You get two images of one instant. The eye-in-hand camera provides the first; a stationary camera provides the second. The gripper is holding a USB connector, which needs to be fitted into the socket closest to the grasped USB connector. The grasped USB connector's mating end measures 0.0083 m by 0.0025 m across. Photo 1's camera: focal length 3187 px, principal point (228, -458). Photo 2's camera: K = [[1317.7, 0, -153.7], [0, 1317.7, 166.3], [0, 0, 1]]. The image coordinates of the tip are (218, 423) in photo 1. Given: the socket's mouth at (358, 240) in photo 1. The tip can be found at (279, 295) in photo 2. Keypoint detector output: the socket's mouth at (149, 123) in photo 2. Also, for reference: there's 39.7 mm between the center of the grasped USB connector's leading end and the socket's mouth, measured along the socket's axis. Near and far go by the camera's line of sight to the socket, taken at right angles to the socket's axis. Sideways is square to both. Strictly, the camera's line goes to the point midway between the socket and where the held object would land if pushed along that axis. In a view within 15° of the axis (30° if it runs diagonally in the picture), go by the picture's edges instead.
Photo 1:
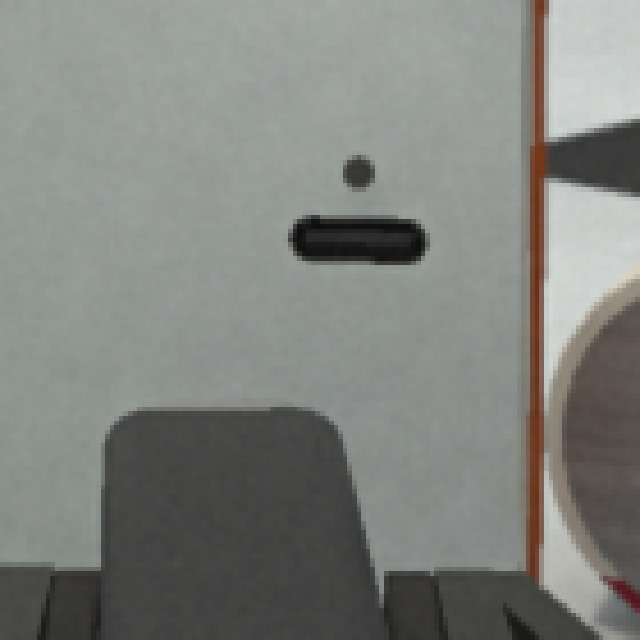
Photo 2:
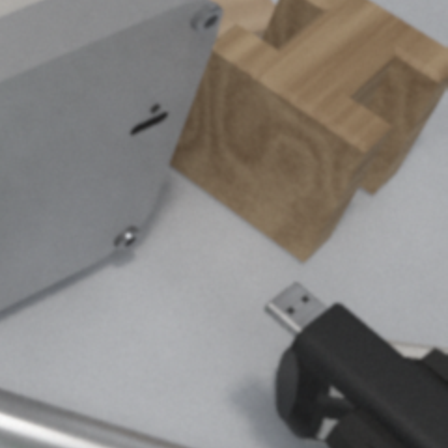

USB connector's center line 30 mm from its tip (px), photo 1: (241, 635)
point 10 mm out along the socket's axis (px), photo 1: (348, 281)
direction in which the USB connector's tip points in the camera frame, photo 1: [-0.03, -0.01, 1.00]
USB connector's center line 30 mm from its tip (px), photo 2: (433, 427)
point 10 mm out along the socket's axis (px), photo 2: (184, 161)
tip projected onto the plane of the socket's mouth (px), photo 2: (129, 131)
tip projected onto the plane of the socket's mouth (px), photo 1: (283, 233)
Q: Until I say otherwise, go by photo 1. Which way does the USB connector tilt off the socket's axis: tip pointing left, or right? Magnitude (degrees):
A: left, 8°
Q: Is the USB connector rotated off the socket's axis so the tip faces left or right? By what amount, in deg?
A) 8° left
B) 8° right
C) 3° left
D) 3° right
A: A
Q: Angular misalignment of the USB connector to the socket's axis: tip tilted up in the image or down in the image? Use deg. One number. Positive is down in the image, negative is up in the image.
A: 1
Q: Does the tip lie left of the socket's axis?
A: yes
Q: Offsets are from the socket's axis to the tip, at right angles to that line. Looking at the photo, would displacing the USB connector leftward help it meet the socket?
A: No
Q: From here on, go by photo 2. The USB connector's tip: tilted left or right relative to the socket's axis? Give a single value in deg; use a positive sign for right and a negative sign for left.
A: -7
